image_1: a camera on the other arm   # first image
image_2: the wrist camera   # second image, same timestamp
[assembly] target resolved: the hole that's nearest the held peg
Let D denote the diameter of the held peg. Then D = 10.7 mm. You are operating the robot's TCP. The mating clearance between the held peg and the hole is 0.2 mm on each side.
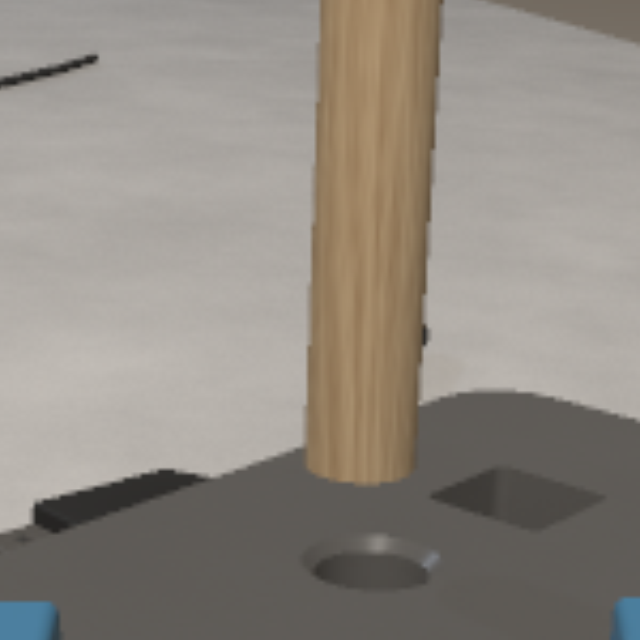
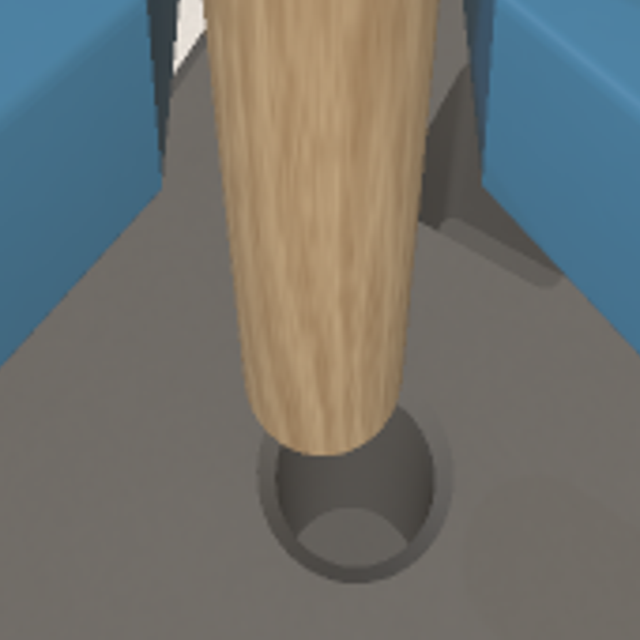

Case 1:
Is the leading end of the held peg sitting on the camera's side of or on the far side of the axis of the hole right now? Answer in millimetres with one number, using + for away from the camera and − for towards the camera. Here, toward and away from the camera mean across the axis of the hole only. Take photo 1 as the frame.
4.3

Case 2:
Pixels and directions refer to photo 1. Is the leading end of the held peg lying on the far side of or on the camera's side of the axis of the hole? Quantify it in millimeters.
Far side, 4.3 mm

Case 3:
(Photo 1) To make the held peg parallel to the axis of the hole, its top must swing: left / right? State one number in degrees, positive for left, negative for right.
0
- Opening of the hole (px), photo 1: (372, 561)
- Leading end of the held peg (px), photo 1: (359, 464)
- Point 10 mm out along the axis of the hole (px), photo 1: (377, 463)
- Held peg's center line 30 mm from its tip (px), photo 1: (374, 152)
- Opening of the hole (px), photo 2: (355, 470)
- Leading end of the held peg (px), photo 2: (323, 368)
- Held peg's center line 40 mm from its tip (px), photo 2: (321, 92)
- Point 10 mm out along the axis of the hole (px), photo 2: (357, 424)
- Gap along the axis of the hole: 8.4 mm
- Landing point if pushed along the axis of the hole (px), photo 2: (323, 409)
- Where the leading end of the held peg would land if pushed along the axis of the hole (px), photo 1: (355, 544)
